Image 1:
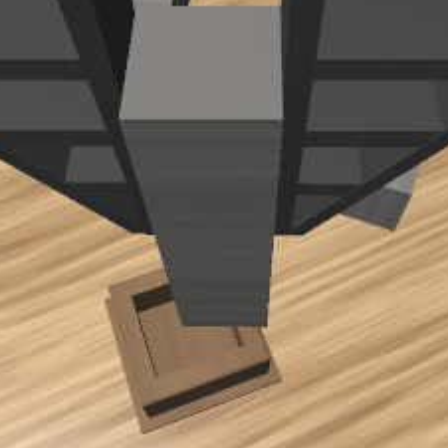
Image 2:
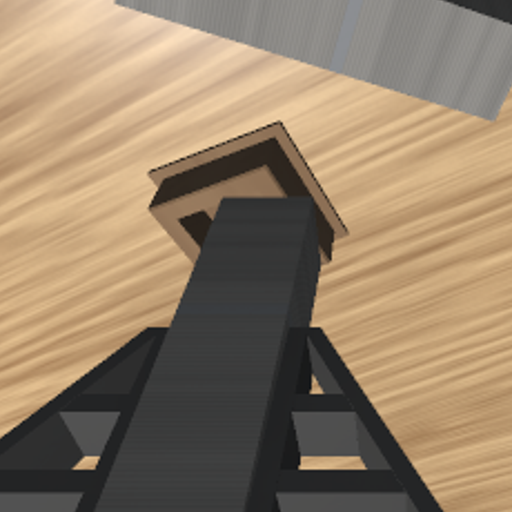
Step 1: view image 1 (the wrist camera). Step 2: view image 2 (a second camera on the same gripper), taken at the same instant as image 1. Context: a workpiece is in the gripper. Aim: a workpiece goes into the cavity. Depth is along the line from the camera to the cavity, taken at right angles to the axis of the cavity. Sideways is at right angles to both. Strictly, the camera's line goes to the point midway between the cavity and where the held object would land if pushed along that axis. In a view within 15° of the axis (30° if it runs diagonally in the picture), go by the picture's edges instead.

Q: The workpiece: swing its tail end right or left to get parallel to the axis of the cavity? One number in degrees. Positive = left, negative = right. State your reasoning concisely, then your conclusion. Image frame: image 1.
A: Leading end at (225, 287)
50 mm back along its center line: (206, 85)
If it were straight, that would be at (219, 82)
The difference has a component of 12.7 px left
At about 10.12 px/mm, that's 12.7 / 10.12 = 1.3 mm
Its tail end leans asin(1.3 / 50) = 1° that way, so its leading end points right
=> -1
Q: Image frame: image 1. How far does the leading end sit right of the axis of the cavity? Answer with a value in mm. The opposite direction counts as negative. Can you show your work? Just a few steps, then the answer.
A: Leading end at (225, 287), cavity at (186, 320)
Gap along the axis ≈ 4.1 mm
Pushed straight in, it lands at (226, 296)
Its miss has a component of 42.1 px right
Scale that way ≈ 5.6 px/mm
Offset = 42.1 / 5.6 = 7.5 mm
=> 7.5
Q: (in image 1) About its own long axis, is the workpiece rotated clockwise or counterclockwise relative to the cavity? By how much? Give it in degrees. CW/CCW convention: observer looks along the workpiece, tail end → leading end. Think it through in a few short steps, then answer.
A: Across its leading end, its midline runs from (184, 286) to (266, 287)
Matched to the cavity, that would run from (186, 301) to (263, 273)
So it's rolled about 22° clockwise
=> 22 deg clockwise
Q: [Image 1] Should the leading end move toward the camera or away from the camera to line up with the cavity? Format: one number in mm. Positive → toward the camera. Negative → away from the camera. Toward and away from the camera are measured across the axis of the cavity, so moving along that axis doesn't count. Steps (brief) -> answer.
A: Image 1: leading end at (225, 287), cavity at (186, 320)
Image 2: leading end at (274, 231), cavity at (242, 238)
Let g be the gap along the axis, d the offset away from image 1's camera, and s the offset to the right in image 1
s ≈ 7.5 mm
In image 1 it looks 4.1 mm out along the axis: 0.36 g + 0.93 d - 0.1 s = 4.1
In image 2 it looks -2.5 mm out along the axis: 0.66 g - 0.64 d - 0.38 s = -2.5
Solving: g = 4.1 mm, d = 3.6 mm
=> 3.6
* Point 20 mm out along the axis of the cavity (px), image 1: (176, 272)
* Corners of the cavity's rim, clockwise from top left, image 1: (131, 296), (213, 268), (244, 346), (156, 378)
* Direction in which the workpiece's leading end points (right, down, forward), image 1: [0.02, 0.49, 0.87]
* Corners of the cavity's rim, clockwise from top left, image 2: (176, 219), (258, 189), (303, 256), (227, 281)
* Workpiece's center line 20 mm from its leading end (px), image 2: (248, 321)
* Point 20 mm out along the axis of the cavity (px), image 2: (216, 323)
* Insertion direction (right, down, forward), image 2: [-0.02, -0.61, 0.79]
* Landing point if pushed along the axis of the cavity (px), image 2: (277, 216)
